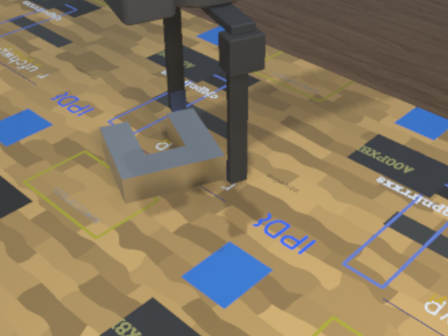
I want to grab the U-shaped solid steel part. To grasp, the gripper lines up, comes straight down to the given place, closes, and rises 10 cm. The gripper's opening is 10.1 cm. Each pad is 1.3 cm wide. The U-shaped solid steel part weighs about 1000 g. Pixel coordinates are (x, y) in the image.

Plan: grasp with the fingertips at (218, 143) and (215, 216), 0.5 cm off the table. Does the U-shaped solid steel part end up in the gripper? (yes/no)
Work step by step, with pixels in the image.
Way in: clear.
The fingers overlap it by 2.0 cm from their tips.
They meet a corner or a slope.
That's too steep for friction to hold.
Answer: no
